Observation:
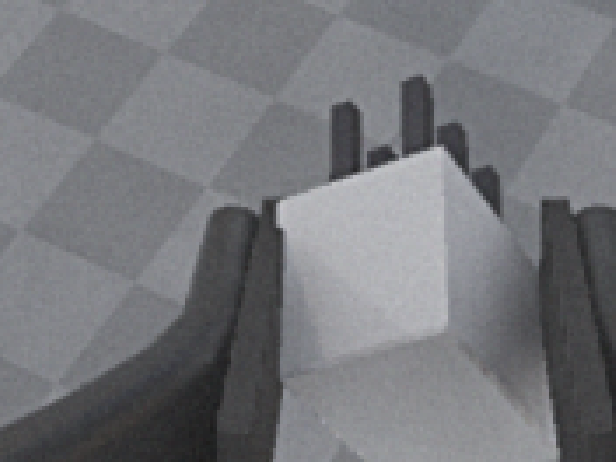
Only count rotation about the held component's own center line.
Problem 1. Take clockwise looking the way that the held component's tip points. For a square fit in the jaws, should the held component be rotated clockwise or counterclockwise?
Clockwise
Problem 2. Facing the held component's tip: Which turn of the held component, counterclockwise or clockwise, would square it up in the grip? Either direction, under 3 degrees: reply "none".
Counterclockwise
